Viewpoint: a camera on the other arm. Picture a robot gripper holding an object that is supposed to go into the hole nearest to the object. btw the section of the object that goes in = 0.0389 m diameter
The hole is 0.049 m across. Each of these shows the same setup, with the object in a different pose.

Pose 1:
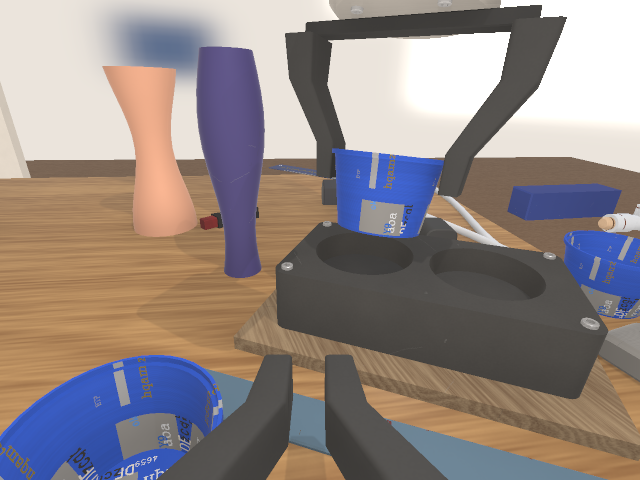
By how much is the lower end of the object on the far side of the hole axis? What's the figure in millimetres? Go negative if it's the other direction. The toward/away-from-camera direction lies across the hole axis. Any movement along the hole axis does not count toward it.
-2.8
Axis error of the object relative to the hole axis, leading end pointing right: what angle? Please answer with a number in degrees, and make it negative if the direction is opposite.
-3
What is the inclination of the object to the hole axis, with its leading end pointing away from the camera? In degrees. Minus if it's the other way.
-10

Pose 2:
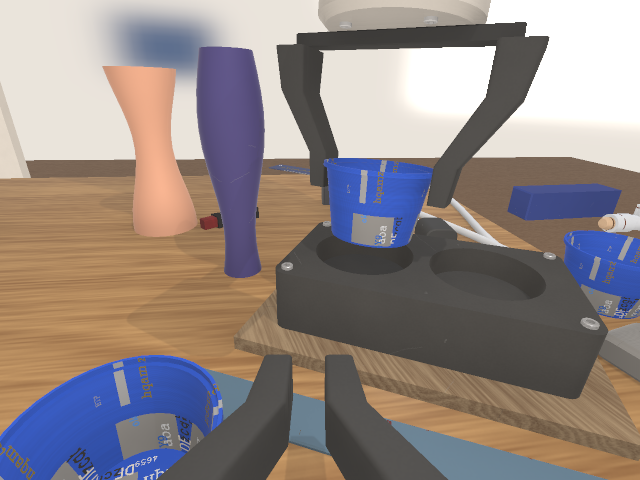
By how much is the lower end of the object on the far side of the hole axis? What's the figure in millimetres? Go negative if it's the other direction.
0.7
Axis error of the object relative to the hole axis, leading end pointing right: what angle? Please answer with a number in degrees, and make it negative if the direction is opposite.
-2
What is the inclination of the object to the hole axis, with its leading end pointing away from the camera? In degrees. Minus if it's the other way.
-5
